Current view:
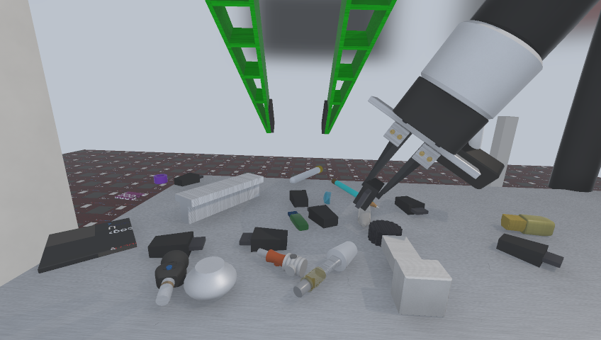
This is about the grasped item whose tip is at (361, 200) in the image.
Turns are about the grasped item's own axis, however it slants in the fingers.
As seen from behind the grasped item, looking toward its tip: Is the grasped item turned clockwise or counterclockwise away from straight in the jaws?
clockwise
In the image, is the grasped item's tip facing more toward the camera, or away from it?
toward
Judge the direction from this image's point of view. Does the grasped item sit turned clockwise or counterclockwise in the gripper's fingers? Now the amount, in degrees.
counterclockwise, 7°
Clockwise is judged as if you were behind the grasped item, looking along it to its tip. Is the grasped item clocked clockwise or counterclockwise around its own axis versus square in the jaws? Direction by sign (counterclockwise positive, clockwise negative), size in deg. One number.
-7
